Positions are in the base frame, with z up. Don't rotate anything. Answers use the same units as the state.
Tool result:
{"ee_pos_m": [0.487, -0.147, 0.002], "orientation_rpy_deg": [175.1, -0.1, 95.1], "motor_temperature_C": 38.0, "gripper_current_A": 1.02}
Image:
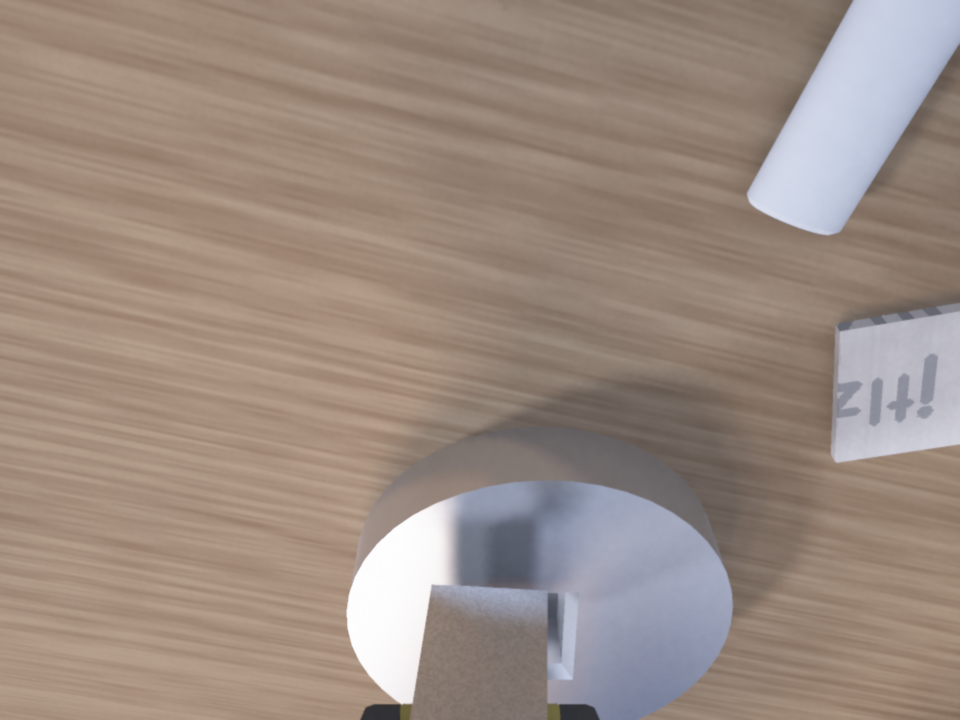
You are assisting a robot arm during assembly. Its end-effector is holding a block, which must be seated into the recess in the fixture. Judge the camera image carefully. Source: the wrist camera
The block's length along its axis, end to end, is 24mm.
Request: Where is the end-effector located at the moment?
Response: [0.487, -0.147, 0.002]
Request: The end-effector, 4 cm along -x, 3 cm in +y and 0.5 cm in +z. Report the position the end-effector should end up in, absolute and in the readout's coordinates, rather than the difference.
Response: [0.447, -0.117, 0.007]
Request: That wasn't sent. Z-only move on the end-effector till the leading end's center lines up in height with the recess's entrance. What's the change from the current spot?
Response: [0.000, 0.000, -0.007]
